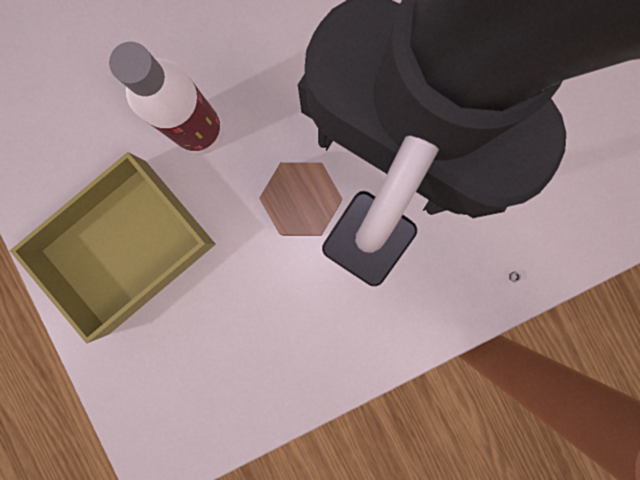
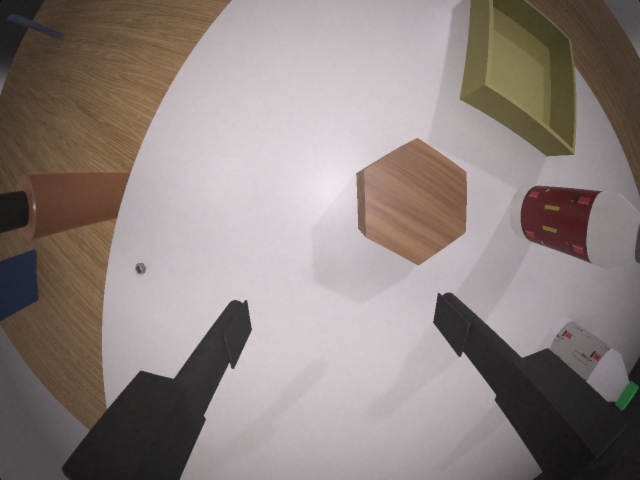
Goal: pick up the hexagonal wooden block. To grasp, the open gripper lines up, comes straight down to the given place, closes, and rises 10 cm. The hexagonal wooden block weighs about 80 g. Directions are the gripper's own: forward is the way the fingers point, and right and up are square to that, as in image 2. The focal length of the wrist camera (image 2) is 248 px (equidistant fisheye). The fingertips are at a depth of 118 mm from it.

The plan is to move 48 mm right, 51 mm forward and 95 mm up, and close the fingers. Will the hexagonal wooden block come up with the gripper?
No.

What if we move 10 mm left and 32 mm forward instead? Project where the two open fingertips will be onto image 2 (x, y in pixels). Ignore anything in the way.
[248, 290] and [400, 286]
